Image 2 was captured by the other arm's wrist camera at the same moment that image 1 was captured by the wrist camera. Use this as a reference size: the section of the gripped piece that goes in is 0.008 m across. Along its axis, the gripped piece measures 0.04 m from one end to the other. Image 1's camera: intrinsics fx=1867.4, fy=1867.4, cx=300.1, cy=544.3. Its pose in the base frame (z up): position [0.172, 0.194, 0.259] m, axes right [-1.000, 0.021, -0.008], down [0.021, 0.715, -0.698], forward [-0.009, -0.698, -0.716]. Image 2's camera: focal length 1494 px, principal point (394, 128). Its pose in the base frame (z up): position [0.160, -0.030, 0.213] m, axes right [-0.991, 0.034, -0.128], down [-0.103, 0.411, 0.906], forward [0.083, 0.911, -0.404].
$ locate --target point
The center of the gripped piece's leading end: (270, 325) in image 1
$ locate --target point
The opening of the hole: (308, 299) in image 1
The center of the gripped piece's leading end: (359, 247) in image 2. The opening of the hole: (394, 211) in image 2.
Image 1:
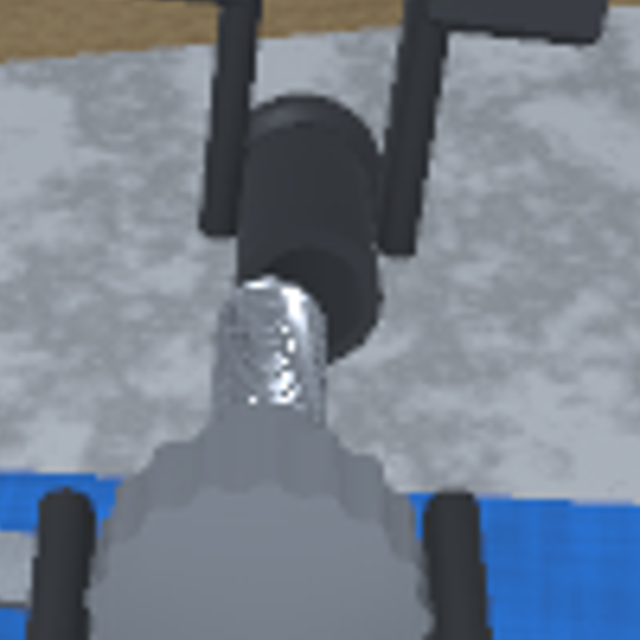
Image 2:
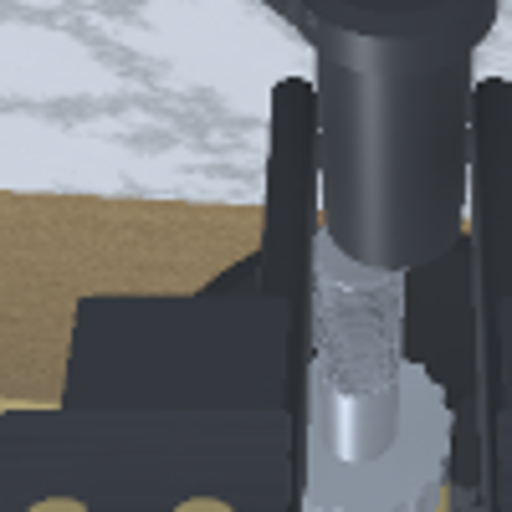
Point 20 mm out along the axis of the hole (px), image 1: (315, 420)
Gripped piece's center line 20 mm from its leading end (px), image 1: (265, 458)
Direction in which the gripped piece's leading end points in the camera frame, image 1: [0.00, -0.53, 0.85]
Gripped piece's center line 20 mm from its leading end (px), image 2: (358, 366)
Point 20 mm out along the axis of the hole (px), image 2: (394, 340)
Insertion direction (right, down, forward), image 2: [0.00, -0.63, -0.78]
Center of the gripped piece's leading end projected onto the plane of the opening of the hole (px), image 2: (358, 210)
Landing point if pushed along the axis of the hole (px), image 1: (270, 297)

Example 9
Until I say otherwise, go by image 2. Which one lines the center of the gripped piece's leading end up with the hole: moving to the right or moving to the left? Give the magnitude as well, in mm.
Right, 2.9 mm

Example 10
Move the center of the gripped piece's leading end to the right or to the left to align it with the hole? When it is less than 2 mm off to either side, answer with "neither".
Right

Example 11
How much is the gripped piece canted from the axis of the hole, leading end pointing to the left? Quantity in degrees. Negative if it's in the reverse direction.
-1
